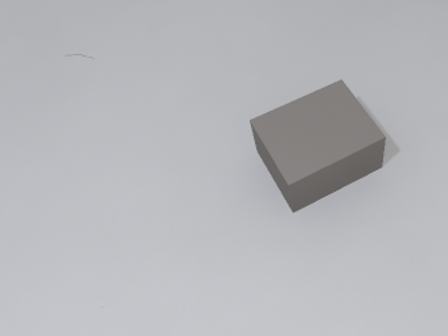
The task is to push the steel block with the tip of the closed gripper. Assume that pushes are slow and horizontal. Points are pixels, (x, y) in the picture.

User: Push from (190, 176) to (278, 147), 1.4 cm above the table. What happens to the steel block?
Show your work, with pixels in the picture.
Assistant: In the picture, it goes mostly right.
The center of mass is at (318, 144). Projected to the push's height, it's at (317, 135).
The push's line passes through the center of mass.
Pushing right, through the center of mass, slides it with almost no turn.
Answer: It slides along with almost no turn.
